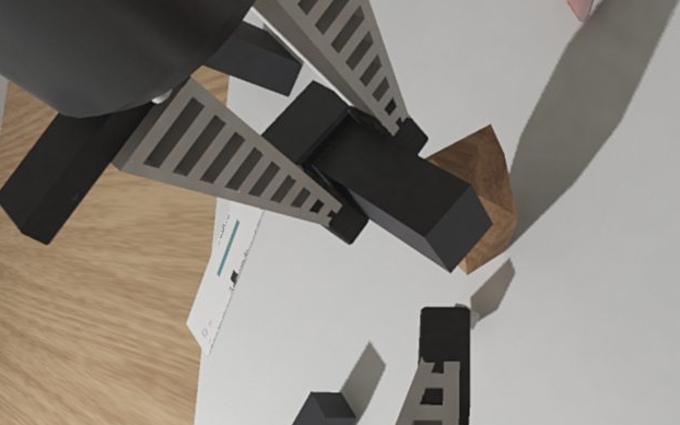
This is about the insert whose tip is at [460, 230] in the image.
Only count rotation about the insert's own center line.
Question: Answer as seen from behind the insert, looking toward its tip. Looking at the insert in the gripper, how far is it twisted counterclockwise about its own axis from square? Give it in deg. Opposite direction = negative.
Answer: 7
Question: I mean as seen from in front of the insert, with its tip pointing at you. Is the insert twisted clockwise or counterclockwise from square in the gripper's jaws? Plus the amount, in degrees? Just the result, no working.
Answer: Clockwise, 7°
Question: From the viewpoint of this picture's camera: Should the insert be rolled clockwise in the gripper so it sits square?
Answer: No
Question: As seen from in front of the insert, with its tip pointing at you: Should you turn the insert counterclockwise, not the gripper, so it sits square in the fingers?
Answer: Yes
